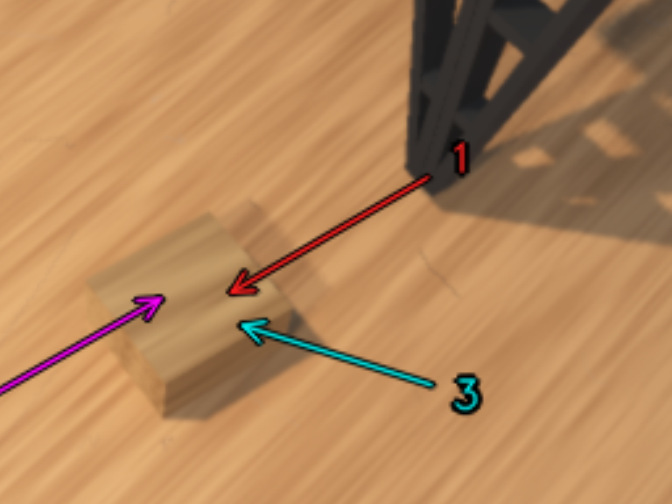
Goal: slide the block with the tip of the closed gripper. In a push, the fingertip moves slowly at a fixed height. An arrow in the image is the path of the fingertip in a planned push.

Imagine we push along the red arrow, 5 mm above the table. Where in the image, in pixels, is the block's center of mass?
(186, 313)

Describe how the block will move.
It slides along with almost no turn.
